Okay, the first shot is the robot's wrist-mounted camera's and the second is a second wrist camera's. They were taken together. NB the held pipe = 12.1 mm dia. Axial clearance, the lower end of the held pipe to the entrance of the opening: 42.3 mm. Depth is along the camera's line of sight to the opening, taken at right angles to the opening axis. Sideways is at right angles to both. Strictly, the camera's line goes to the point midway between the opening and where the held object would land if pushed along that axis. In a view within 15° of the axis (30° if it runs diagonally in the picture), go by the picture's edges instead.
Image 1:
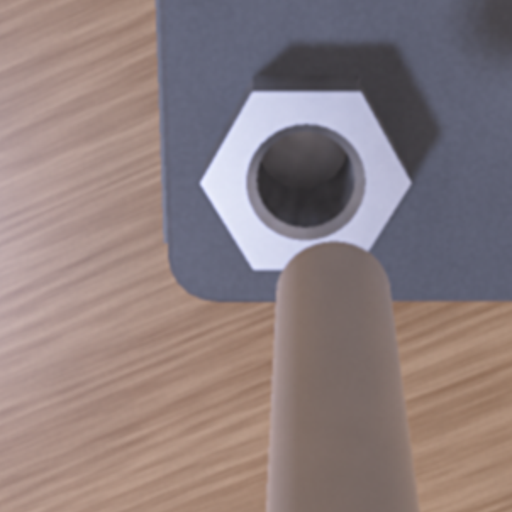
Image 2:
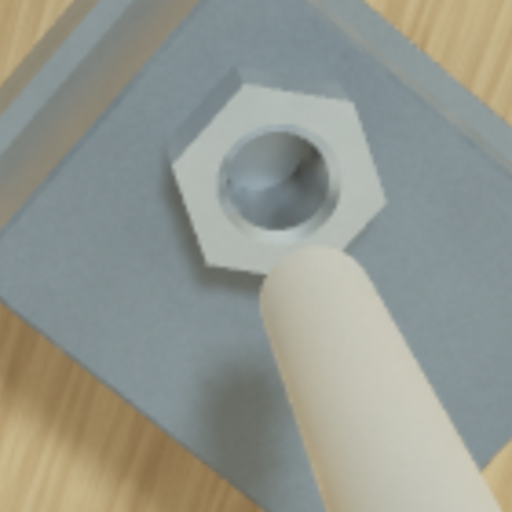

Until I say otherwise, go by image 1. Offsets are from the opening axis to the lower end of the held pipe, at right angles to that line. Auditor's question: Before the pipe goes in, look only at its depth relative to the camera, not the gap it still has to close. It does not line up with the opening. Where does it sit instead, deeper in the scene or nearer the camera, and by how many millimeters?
Deeper in the scene, 0.9 mm
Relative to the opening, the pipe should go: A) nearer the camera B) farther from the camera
A
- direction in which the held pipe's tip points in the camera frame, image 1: [0.02, -0.46, 0.89]
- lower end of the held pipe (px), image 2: [316, 301]
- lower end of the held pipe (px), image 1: [333, 293]
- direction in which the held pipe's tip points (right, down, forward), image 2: [0.04, -0.18, 0.98]
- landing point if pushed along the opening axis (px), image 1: [321, 188]
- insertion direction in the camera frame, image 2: [0.00, -0.23, 0.97]
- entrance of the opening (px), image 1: [305, 183]
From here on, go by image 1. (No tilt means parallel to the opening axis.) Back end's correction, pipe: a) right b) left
a
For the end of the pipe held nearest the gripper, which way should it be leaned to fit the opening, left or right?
right
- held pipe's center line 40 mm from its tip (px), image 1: [341, 487]
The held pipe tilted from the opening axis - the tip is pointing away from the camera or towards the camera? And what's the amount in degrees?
towards, 4°
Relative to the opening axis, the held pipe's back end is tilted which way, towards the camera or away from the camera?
away
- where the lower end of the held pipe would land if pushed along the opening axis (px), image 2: [264, 192]
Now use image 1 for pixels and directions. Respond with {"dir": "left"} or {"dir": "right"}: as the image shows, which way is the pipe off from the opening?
{"dir": "right"}
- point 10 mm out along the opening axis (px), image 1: [307, 203]
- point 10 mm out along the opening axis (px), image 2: [290, 206]
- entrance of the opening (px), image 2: [279, 184]
